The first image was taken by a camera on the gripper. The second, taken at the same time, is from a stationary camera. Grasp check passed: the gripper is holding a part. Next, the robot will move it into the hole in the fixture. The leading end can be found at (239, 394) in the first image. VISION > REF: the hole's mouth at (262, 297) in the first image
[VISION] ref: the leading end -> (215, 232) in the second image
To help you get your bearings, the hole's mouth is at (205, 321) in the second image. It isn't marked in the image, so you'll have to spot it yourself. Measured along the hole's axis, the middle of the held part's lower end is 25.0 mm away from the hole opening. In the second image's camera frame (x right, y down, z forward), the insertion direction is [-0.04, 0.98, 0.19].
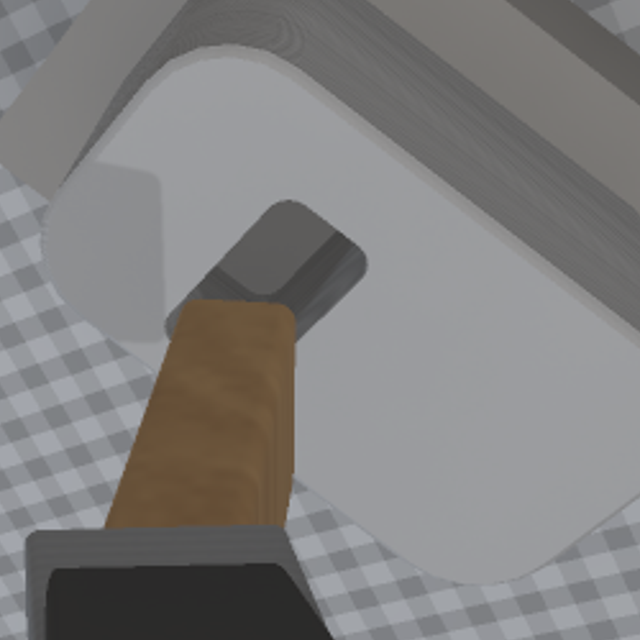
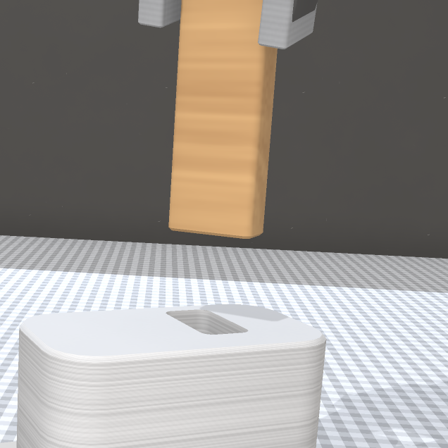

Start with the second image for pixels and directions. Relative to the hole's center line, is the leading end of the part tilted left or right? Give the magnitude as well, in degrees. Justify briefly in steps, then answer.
Leading end at (215, 232)
50 mm back along its center line: (228, 40)
If it were straight, that would be at (228, 40)
The difference has a component of 0.0 px right
At about 3.93 px/mm, that's 0.0 / 3.93 = 0.0 mm
Its tail end leans asin(0.0 / 50) = 0° that way
Answer: 0°

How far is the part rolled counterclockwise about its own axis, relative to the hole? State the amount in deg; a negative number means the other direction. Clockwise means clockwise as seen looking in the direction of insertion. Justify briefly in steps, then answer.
Across its leading end, its midline runs from (177, 228) to (254, 236)
Matched to the hole, that would run from (195, 226) to (236, 238)
So it's rolled about 39° counterclockwise
Answer: 39

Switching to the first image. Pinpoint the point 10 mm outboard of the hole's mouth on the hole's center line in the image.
(252, 336)

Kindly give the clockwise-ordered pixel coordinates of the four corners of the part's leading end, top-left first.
(188, 301), (289, 306), (287, 484), (193, 475)

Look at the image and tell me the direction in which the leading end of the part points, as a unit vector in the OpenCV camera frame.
[0.29, -0.46, 0.84]

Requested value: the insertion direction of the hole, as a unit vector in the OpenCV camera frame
[0.29, -0.46, 0.84]

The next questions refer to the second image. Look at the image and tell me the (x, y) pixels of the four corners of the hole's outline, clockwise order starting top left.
(162, 311), (205, 309), (252, 332), (205, 335)

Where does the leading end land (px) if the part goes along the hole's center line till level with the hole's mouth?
(209, 322)

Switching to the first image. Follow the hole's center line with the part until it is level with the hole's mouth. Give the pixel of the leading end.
(266, 288)

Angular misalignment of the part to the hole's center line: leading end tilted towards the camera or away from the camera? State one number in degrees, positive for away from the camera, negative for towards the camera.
0
